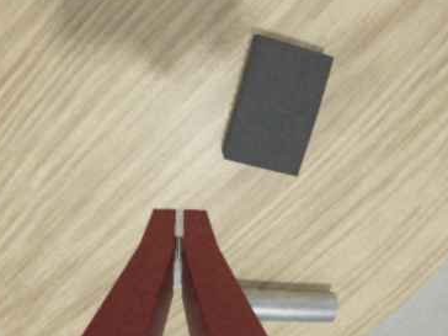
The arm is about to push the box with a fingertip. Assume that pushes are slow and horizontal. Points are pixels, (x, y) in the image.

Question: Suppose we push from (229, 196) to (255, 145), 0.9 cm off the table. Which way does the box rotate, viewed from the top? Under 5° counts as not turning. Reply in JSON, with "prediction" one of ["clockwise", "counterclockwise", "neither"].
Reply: {"prediction": "neither"}
